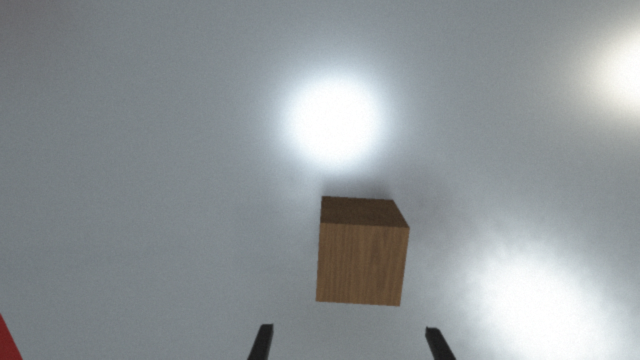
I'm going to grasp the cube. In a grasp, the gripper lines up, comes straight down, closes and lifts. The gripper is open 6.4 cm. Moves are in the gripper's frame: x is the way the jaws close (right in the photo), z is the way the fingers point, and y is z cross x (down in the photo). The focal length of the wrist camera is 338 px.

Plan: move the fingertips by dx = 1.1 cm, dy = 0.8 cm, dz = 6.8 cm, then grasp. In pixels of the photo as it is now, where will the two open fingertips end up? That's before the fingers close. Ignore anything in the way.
(308, 264) and (411, 266)

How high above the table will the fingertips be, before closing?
5.1 cm

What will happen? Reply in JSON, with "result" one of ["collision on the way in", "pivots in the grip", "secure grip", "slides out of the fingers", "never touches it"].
{"result": "secure grip"}

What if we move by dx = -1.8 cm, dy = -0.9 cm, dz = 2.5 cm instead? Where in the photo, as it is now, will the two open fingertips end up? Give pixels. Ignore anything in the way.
(243, 276) and (374, 278)

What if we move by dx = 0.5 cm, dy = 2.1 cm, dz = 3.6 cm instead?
(293, 315) and (412, 318)

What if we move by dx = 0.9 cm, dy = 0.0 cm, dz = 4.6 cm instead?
(302, 271) and (417, 273)
